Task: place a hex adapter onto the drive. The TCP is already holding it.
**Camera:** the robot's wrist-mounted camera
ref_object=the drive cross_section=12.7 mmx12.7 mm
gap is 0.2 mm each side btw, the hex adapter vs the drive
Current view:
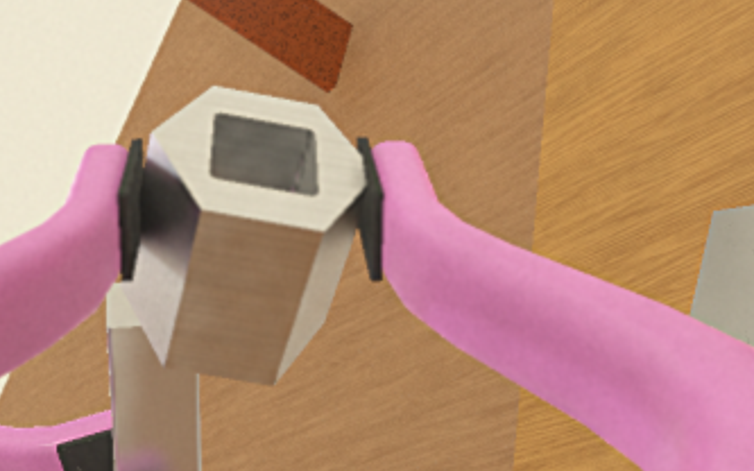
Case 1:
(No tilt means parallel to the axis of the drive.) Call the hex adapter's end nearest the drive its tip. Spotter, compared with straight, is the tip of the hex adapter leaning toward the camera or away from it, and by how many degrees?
Away from the camera, 18°

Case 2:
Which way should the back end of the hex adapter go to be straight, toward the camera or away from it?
Away from the camera, by 18°.

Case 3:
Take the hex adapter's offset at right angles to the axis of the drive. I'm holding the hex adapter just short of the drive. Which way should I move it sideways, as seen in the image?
Left.

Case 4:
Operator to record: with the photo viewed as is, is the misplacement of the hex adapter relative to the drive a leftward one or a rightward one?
Rightward

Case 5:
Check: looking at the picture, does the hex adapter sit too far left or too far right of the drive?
Too far right

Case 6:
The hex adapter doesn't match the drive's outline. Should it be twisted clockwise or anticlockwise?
anticlockwise

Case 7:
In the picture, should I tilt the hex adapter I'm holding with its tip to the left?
No

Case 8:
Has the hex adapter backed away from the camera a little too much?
No

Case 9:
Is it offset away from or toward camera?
Toward
